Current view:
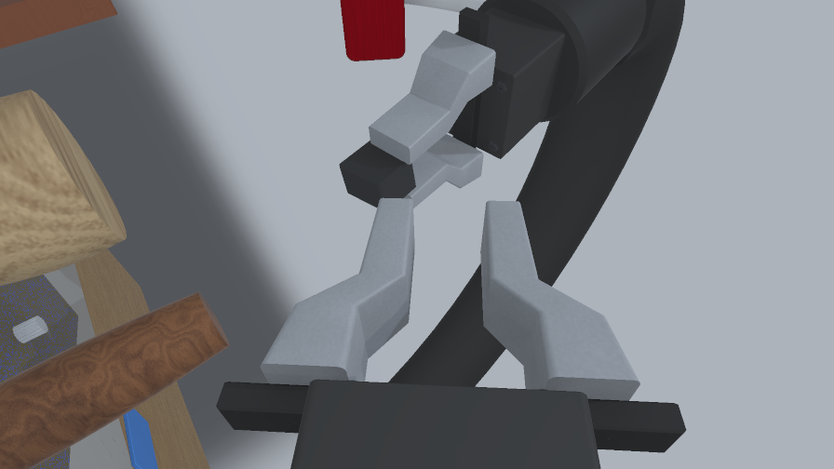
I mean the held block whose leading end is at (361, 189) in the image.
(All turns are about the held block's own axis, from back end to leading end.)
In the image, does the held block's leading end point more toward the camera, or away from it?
Toward

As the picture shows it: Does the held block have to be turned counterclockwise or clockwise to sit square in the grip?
Clockwise

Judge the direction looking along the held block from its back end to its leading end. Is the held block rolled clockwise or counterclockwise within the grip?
Clockwise

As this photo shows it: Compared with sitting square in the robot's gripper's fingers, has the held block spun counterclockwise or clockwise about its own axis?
Counterclockwise
